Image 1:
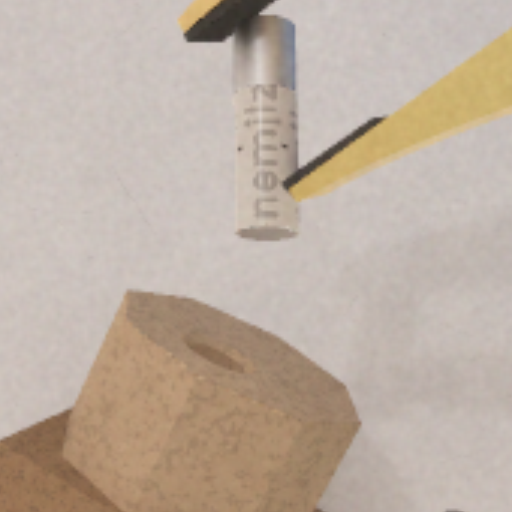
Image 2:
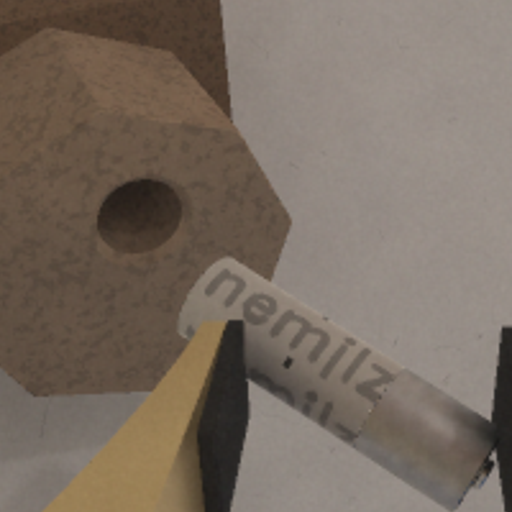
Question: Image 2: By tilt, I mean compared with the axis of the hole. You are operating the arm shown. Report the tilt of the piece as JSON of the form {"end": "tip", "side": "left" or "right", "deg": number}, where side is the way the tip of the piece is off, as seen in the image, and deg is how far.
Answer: {"end": "tip", "side": "left", "deg": 24}

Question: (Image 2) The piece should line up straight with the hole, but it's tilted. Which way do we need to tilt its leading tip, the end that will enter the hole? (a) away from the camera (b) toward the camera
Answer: a

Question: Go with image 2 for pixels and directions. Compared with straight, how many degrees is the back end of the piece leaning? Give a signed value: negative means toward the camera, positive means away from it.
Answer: +27°

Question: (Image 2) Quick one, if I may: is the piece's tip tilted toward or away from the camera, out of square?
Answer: Toward

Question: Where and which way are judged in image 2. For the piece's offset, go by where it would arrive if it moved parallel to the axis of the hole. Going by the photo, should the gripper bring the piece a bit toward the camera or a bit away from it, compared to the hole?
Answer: A bit away from the camera, 4.8 mm.

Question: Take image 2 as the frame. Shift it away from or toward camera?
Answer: Away

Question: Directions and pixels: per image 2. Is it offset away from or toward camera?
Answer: Toward
